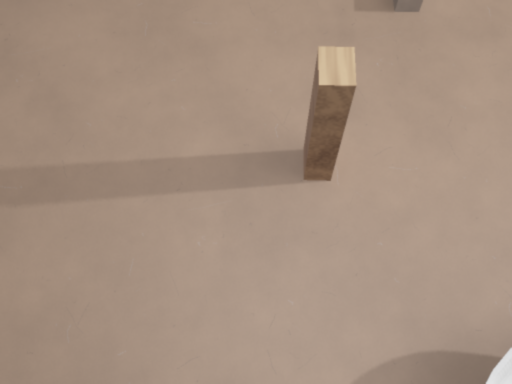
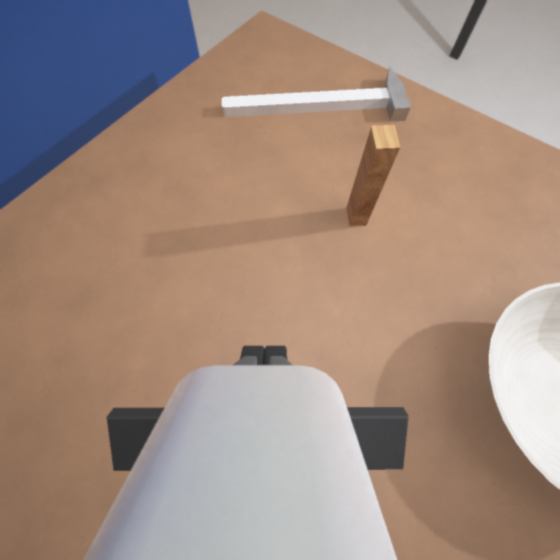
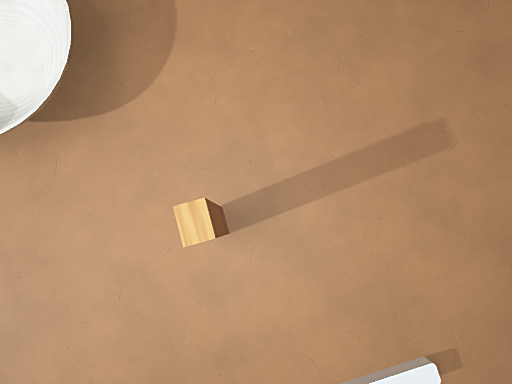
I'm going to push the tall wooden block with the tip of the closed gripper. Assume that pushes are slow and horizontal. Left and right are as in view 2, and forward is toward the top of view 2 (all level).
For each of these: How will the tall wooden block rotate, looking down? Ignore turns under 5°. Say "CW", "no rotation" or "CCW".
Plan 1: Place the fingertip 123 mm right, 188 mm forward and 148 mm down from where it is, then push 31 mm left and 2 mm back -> CW
